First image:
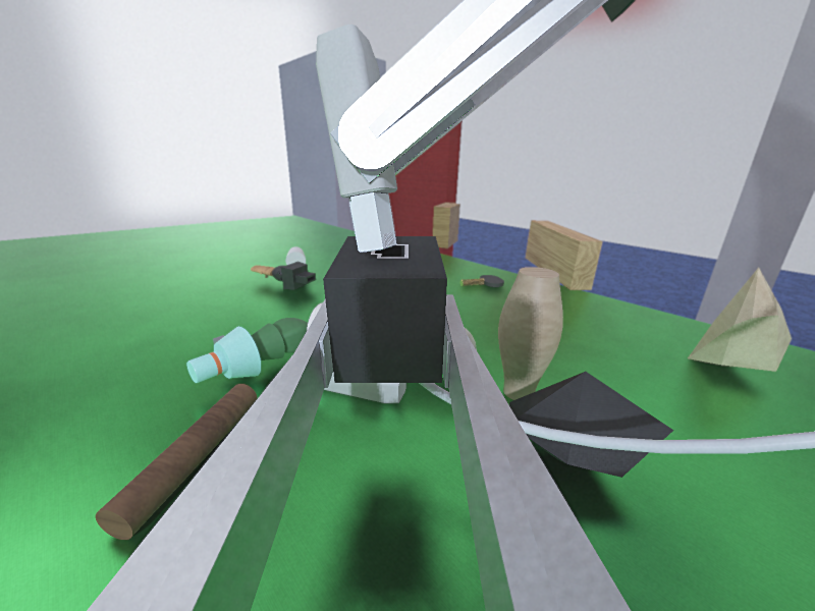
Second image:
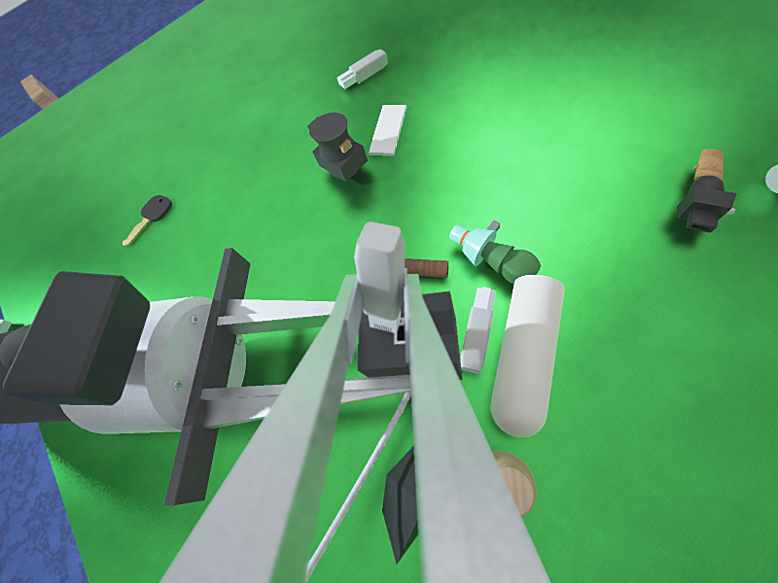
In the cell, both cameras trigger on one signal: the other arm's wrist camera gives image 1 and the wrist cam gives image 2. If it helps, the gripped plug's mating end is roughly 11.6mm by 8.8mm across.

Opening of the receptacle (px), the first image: (393,251)
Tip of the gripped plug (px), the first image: (379,248)
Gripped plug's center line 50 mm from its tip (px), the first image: (345,52)
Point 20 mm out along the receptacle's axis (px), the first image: (392,184)
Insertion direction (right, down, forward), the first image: [0.00, 0.90, 0.44]
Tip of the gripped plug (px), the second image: (385,323)
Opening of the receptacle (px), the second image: (410,332)
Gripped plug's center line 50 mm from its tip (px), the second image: (379,242)
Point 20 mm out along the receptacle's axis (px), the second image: (400,315)
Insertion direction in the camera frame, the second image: [0.25, 0.42, 0.87]
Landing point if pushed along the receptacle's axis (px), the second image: (387,326)
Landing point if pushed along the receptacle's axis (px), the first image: (380,261)
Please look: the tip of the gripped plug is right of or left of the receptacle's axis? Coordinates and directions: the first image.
Left
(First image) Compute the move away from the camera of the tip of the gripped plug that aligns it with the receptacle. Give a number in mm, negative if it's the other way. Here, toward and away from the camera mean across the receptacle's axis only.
10
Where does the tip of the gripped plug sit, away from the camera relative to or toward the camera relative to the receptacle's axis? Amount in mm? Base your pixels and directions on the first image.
Toward, 10 mm
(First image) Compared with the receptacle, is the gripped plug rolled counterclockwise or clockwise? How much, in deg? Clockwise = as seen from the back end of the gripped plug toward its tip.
Clockwise, 16°
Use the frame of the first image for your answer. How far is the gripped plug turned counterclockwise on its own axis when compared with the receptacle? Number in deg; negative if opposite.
-16
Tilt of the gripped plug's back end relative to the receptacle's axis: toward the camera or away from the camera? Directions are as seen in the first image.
Away
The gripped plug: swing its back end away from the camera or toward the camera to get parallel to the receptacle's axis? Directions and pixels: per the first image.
Toward
